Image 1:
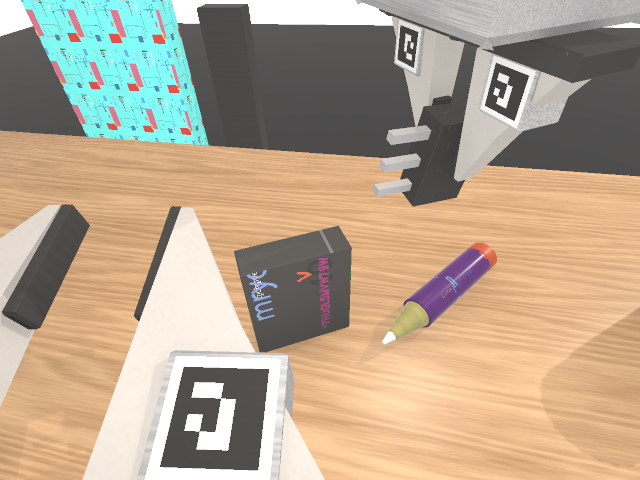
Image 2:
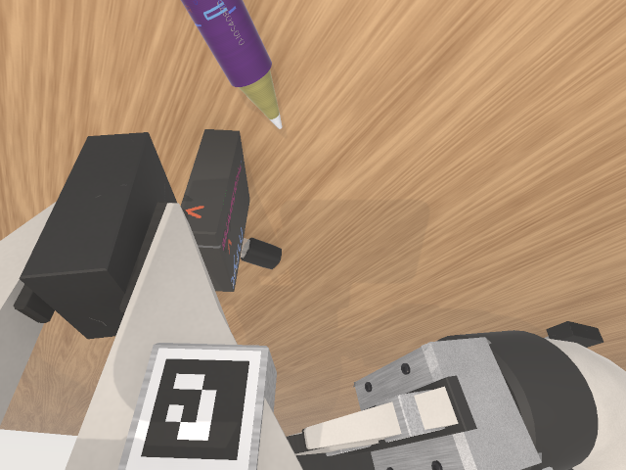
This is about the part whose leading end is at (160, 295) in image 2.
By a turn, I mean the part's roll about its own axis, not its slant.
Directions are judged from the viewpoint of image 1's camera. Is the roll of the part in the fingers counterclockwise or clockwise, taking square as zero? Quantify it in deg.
Clockwise, 8°
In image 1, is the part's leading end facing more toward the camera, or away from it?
Toward
